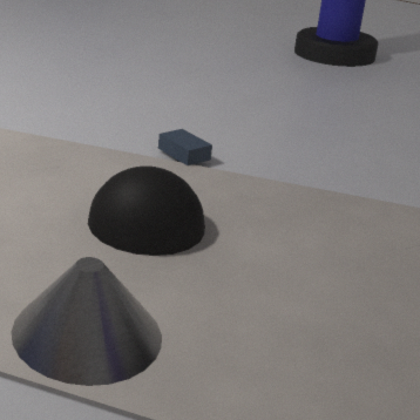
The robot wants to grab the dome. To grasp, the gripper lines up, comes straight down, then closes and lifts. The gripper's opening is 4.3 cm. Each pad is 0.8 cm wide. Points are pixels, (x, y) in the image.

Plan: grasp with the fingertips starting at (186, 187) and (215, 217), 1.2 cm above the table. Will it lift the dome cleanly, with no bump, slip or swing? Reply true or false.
false
